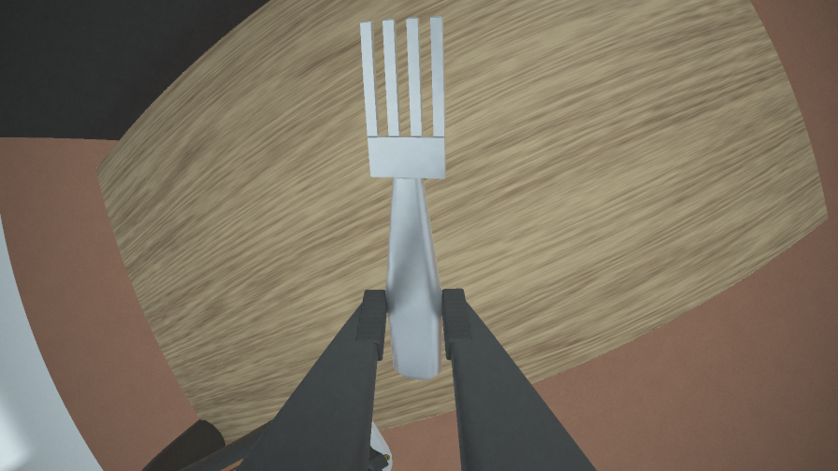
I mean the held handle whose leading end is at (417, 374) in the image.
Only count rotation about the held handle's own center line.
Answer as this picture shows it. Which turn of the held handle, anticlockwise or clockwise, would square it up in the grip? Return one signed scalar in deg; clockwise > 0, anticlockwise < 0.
-11.8

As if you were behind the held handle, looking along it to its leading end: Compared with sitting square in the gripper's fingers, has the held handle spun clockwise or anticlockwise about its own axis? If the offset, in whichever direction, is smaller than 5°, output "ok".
clockwise

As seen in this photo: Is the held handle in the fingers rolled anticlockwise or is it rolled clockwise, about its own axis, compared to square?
clockwise

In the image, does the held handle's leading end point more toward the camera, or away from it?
away
